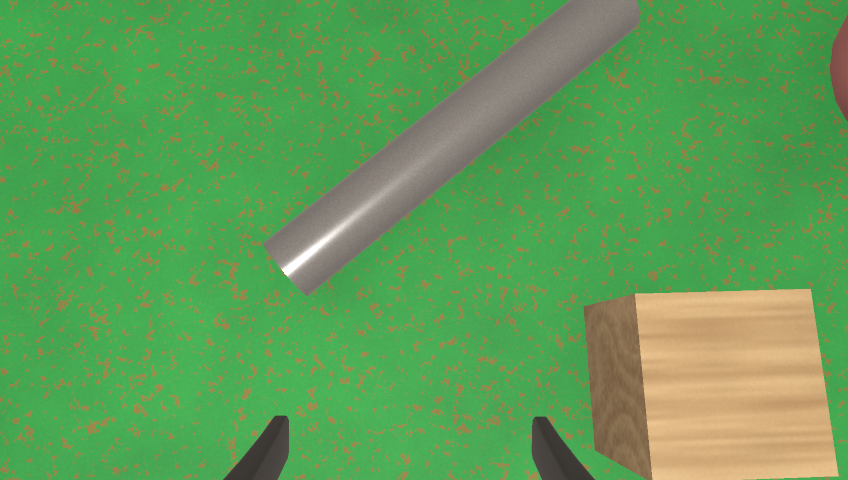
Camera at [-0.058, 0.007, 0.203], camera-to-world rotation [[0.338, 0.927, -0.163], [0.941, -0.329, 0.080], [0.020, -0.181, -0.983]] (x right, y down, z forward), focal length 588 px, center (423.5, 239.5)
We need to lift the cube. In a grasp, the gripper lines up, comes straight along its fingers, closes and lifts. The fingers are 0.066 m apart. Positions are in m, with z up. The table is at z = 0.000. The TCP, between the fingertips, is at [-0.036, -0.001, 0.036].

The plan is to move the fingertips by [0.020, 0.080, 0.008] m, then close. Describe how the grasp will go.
It's held firmly, and lifts cleanly.
